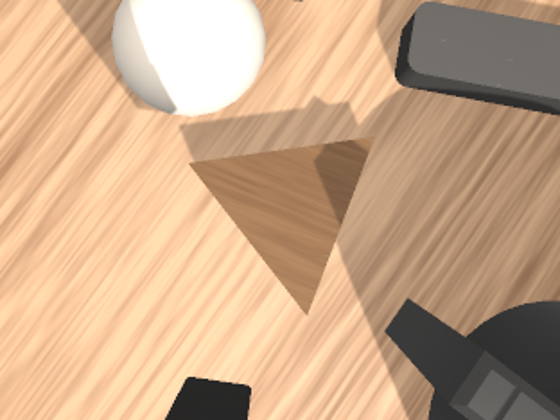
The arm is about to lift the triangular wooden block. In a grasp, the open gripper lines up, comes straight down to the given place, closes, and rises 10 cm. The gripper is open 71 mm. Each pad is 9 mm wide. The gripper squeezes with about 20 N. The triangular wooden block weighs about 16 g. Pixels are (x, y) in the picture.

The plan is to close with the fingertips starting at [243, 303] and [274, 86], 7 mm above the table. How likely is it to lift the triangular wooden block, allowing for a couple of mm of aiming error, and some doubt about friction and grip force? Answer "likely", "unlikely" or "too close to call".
too close to call
